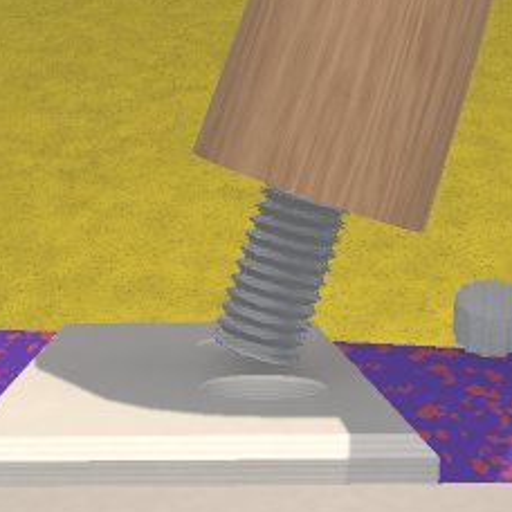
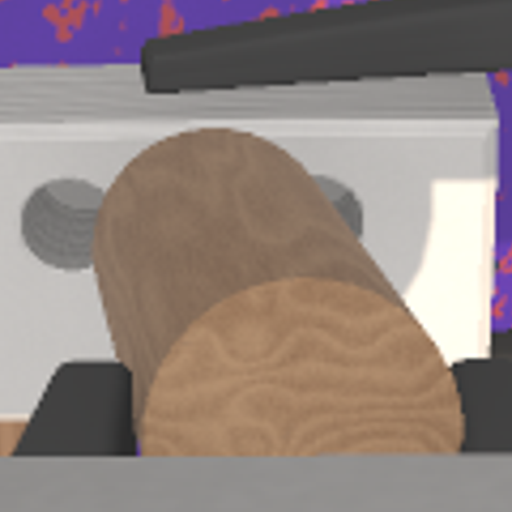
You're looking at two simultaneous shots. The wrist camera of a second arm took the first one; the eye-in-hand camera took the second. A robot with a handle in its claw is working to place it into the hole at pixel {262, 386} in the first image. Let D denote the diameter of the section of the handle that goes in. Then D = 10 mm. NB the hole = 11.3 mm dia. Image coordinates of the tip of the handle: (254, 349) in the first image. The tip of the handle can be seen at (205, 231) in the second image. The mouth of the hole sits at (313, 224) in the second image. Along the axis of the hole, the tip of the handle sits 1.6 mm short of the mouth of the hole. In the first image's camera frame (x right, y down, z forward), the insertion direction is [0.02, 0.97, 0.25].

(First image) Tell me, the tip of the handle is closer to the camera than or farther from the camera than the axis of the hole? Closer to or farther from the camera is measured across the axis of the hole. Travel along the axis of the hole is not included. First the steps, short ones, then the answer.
The first image: tip at (254, 349), hole at (262, 386)
The second image: tip at (205, 231), hole at (313, 224)
Let g be the gap along the axis, d the offset away from the first image's camera, and s the offset to the right in the first image
s ≈ -0.9 mm
In the first image it looks 3.9 mm out along the axis: 0.98 g + 0.19 d = 3.9
In the second image it looks -12.1 mm across the axis (right is positive): -1.0 d + 0.09 s = -12.1
Solving: g = 1.6 mm, d = 12.0 mm
Answer: farther

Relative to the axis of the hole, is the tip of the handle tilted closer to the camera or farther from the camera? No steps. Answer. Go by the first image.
farther

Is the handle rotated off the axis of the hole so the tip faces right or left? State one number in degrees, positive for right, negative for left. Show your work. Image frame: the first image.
Tip at (254, 349)
30 mm back along its center line: (346, 78)
If it were straight, that would be at (251, 65)
The difference has a component of 93.8 px right
At about 9.78 px/mm, that's 93.8 / 9.78 = 9.6 mm
Its tail end leans asin(9.6 / 30) = 19° that way, so its tip points left
Answer: -19

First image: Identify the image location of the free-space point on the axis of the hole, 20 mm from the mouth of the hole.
(262, 173)

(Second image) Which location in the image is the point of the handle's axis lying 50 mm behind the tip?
(233, 290)

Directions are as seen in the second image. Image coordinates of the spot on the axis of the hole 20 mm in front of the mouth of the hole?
(315, 303)

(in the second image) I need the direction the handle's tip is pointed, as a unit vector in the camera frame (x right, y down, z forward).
[-0.05, -0.18, 0.98]

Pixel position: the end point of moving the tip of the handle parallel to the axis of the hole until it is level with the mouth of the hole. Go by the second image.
(206, 226)

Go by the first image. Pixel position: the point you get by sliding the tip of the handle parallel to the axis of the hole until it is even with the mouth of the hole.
(254, 364)

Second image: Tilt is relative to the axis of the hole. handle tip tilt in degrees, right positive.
-5

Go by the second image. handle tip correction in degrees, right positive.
5

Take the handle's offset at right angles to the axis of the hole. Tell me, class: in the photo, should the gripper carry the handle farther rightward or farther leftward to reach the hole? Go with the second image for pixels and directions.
It should carry it farther rightward.

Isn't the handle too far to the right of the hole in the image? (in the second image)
No
